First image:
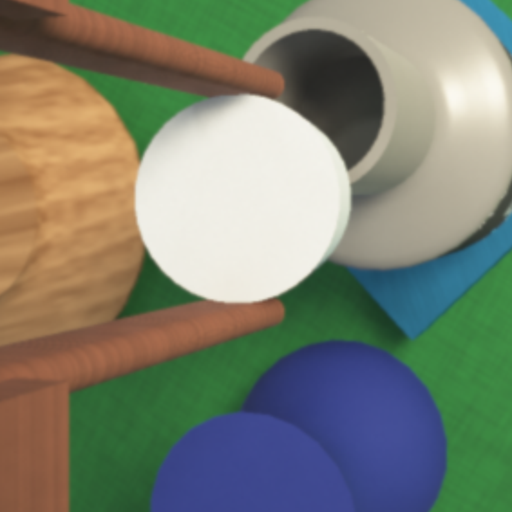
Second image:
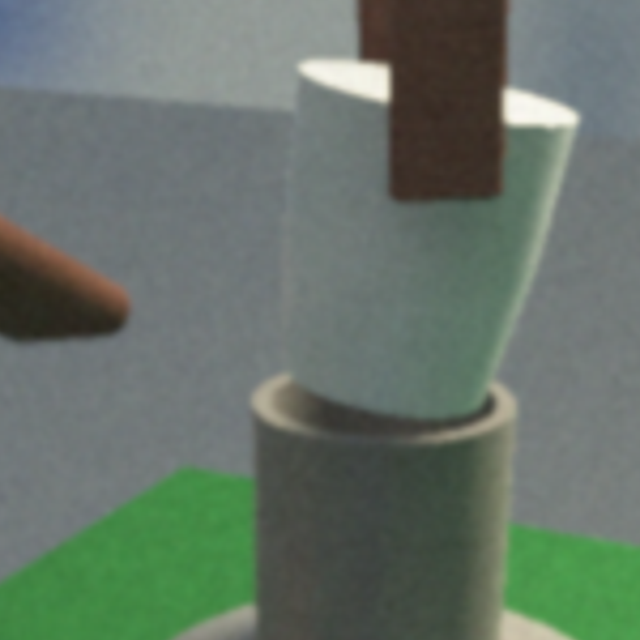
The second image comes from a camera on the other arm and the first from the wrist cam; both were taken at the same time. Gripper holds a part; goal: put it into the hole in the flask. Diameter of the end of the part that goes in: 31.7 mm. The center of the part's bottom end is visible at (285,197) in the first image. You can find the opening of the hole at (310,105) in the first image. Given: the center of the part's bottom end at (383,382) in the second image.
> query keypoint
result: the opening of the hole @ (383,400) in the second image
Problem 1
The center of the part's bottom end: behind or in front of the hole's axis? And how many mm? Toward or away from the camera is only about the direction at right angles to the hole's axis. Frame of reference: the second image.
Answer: In front, 19 mm

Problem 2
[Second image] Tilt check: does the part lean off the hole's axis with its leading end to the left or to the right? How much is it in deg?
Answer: Left, 9°

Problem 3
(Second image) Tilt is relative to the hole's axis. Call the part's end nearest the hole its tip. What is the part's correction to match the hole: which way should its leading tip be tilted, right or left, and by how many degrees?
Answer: Right, 9 degrees

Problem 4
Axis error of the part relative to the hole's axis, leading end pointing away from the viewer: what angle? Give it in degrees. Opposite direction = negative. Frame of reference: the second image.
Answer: -1

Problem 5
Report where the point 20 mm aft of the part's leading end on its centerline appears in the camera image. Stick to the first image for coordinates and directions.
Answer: (260,198)

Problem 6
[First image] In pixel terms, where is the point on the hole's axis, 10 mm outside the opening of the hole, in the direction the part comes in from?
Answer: (293,100)

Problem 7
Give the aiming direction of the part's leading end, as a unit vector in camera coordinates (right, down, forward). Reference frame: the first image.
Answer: [0.11, 0.00, 0.99]

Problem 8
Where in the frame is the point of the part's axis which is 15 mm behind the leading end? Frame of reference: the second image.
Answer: (405,266)

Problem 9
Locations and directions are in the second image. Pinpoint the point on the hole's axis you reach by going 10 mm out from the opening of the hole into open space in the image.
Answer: (385,330)

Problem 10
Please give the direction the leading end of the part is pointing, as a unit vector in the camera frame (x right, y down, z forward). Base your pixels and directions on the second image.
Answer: [-0.16, 0.87, 0.46]

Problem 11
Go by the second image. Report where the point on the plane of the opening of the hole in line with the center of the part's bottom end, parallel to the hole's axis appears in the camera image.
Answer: (382,446)

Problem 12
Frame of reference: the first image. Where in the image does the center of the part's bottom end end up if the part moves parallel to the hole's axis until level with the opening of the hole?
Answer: (301,197)
